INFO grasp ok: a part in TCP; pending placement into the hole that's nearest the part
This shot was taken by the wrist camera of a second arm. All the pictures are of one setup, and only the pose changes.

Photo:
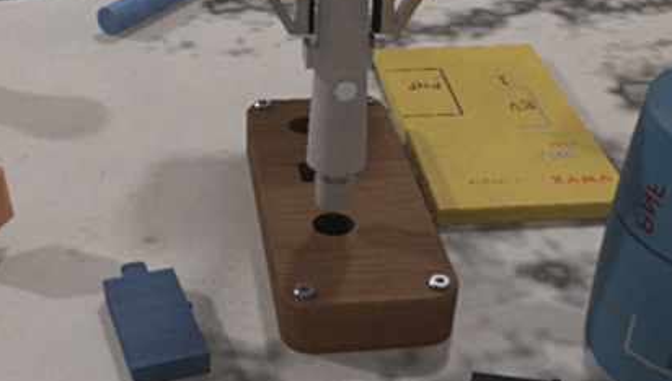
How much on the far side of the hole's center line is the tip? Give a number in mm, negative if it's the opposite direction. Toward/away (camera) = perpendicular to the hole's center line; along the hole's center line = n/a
0.0

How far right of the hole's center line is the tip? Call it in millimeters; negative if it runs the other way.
0.0

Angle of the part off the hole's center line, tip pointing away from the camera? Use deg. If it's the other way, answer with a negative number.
0

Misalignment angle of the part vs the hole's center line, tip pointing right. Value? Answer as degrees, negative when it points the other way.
0
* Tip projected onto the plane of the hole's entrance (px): [333, 224]

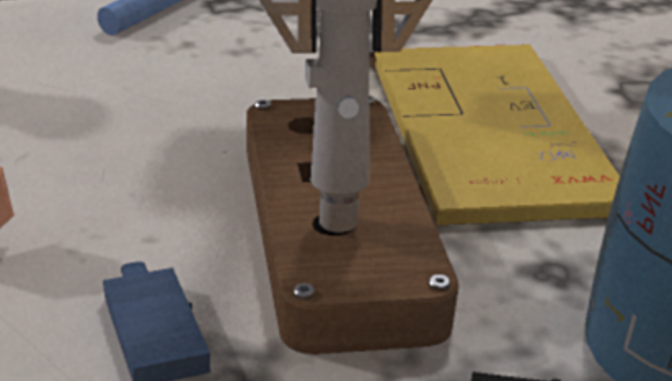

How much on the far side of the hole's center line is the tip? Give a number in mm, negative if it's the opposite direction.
-0.3

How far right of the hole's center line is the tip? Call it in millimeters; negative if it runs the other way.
+1.4

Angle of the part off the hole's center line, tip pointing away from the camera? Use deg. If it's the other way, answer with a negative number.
-5

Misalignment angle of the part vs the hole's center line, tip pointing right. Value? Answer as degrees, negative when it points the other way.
+1
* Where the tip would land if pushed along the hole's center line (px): [338, 225]

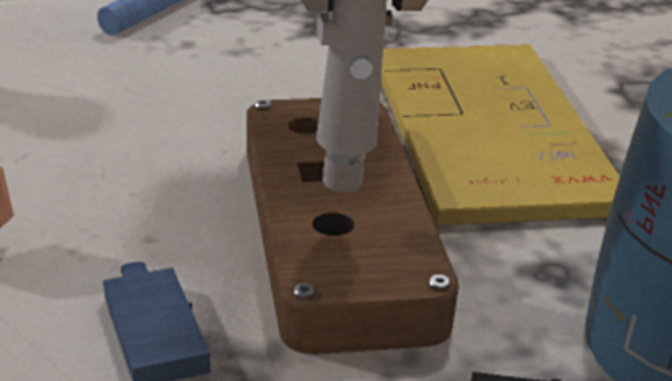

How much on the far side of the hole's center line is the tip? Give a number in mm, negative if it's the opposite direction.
-0.1

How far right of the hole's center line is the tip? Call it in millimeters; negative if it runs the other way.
+1.8

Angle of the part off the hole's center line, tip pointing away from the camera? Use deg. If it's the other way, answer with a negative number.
0

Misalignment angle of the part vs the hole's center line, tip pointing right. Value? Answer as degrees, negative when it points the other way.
-2
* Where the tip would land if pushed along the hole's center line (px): [340, 224]

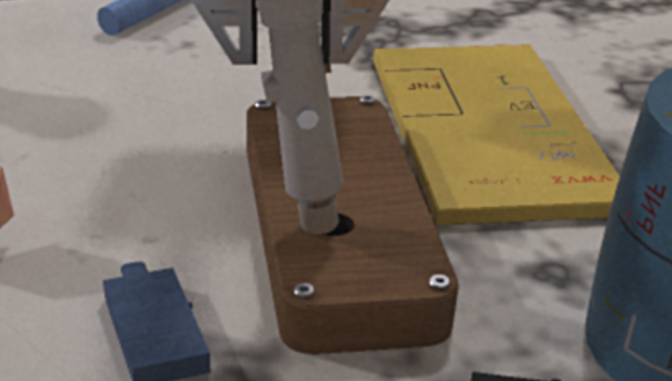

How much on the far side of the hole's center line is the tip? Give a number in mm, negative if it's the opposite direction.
-1.3

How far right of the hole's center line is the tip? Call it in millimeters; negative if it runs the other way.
-3.5

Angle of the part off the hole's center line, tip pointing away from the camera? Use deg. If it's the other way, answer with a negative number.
+1

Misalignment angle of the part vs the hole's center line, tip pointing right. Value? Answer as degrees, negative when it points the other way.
+8
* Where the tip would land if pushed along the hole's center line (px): [319, 226]

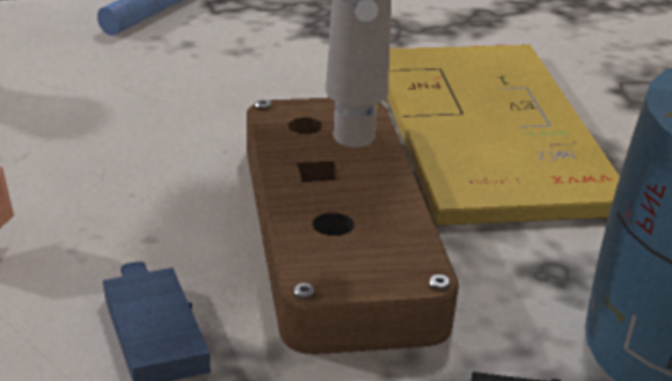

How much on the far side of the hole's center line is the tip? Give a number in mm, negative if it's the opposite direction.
-4.6

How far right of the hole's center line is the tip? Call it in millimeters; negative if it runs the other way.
+4.1

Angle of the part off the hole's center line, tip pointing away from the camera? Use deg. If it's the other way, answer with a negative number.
0

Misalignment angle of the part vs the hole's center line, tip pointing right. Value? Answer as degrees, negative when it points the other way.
0
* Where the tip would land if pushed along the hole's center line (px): [348, 234]

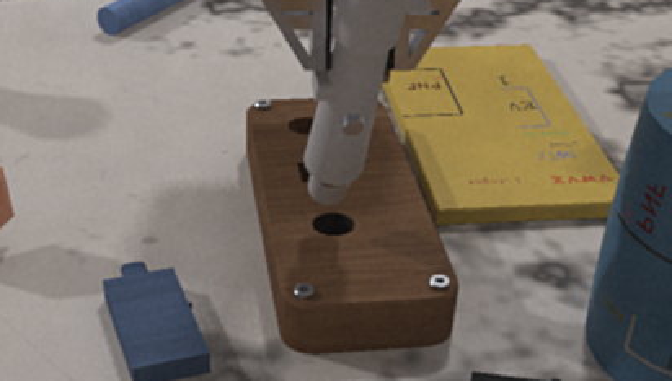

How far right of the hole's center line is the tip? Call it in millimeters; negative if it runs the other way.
-2.0

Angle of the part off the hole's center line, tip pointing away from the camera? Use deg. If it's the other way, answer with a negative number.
+22

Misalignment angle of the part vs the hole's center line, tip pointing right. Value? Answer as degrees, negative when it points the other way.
-7
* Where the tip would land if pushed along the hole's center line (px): [325, 224]

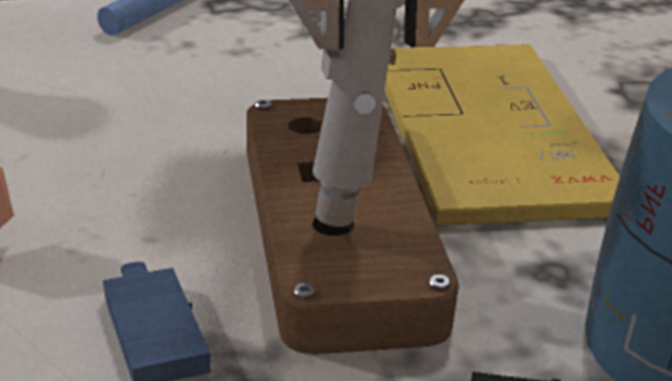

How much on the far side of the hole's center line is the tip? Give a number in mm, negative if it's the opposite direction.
-2.6

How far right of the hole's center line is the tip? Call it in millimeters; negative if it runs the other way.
+0.3

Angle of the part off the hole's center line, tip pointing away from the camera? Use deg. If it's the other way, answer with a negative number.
-4

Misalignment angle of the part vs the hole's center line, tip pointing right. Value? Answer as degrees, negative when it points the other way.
-6
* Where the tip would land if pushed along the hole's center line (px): [334, 229]

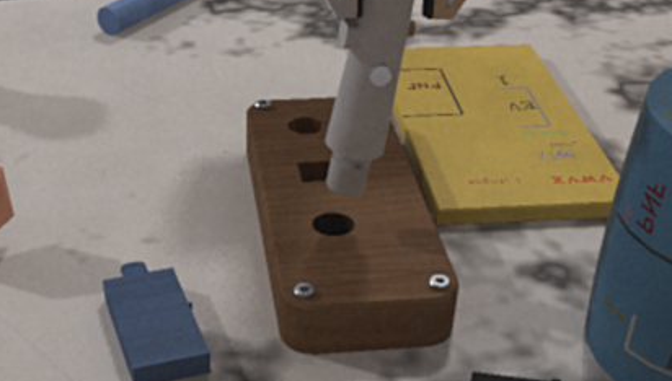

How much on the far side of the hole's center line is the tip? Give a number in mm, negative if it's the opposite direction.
+1.1

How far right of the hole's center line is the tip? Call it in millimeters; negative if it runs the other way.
+2.6

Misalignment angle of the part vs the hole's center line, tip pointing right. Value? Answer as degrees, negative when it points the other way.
-8
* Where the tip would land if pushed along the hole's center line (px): [343, 222]
